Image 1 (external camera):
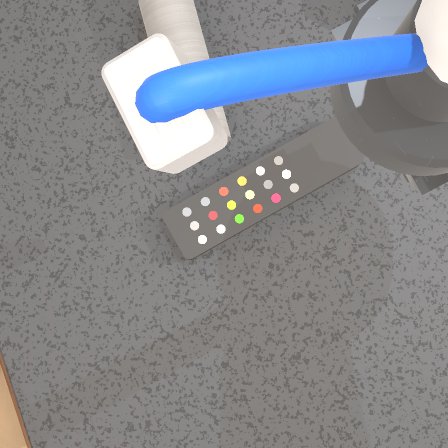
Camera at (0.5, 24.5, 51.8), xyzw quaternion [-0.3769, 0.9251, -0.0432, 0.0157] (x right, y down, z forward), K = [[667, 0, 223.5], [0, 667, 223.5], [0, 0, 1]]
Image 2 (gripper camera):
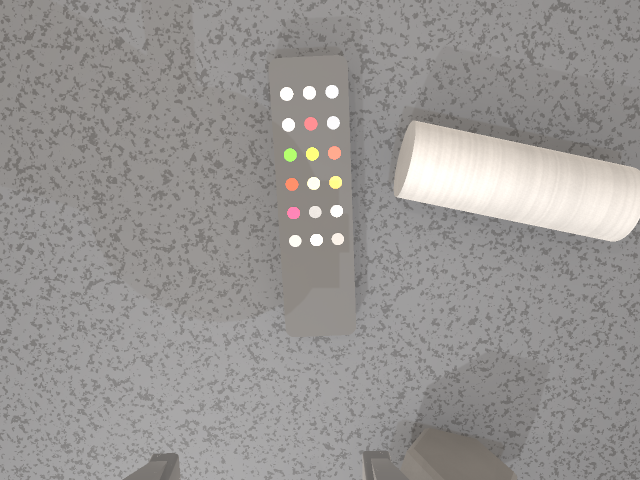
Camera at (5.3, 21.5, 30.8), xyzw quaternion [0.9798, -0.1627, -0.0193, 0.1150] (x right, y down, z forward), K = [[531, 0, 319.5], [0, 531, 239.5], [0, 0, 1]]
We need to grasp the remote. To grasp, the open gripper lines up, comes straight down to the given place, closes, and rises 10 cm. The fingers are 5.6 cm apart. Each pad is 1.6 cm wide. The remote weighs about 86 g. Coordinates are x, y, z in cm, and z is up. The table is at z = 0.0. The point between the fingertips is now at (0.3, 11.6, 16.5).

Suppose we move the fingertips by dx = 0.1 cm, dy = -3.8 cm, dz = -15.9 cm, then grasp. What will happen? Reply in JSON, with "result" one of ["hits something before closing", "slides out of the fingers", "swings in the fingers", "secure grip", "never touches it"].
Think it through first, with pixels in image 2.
Open fingertips: (271, 356) and (362, 355)
Their height above the table: 0.6 cm
Way in: clear.
Between the pads: nothing. They close 0.9 cm to the side of it.
Answer: {"result": "never touches it"}

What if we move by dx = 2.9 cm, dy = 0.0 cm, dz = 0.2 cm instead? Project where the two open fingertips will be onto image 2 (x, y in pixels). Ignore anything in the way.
(269, 455) and (454, 453)

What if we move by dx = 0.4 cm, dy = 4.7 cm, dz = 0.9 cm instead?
(121, 355) and (326, 352)
